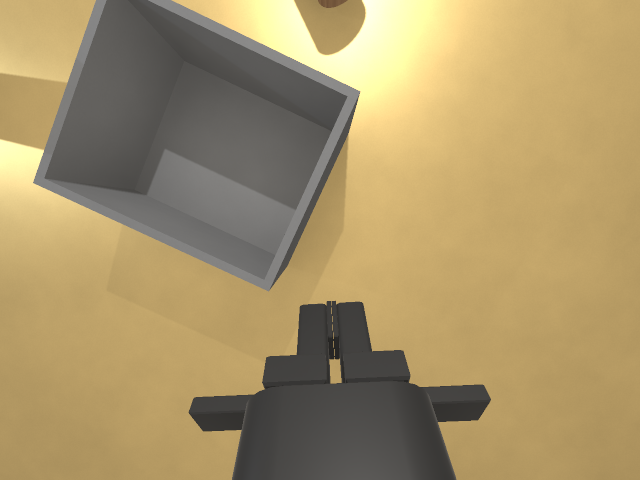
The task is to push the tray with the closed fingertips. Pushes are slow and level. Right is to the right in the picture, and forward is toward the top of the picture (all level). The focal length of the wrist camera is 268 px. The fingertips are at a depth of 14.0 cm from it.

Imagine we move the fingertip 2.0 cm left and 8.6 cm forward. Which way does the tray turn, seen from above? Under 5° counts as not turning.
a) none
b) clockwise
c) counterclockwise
c

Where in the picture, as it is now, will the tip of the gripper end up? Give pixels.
(291, 143)

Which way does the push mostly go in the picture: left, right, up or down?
up

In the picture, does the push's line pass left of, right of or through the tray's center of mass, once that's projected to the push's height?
Right of it

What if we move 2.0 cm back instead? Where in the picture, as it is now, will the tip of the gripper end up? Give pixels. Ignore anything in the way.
(331, 348)

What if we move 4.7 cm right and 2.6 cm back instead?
(420, 361)

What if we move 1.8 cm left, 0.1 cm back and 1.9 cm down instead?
(301, 302)

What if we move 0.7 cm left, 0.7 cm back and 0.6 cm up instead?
(318, 330)
